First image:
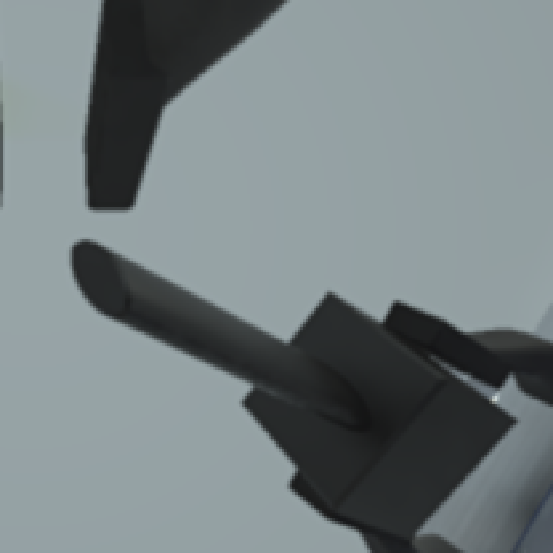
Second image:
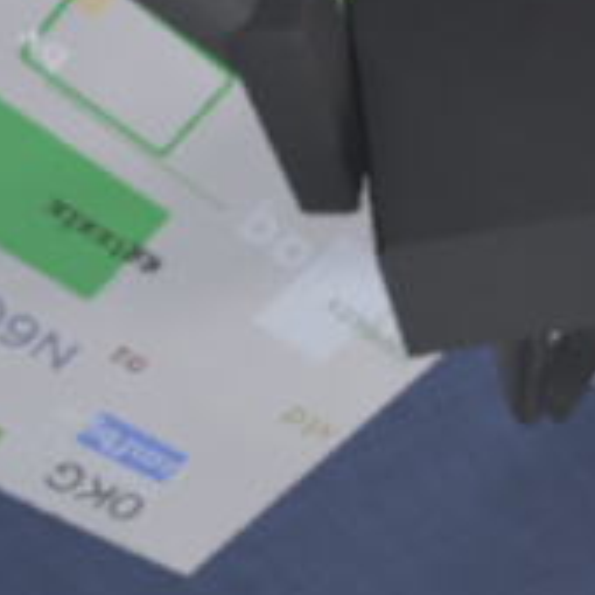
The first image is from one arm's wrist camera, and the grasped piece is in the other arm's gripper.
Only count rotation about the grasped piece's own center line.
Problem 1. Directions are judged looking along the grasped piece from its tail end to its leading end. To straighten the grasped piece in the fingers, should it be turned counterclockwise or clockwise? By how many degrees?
10.5 degrees clockwise
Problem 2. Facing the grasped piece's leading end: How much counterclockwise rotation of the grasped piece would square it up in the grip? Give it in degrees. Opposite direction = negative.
10.5
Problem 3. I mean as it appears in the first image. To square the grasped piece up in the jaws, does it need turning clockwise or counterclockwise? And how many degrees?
10.5 degrees counterclockwise
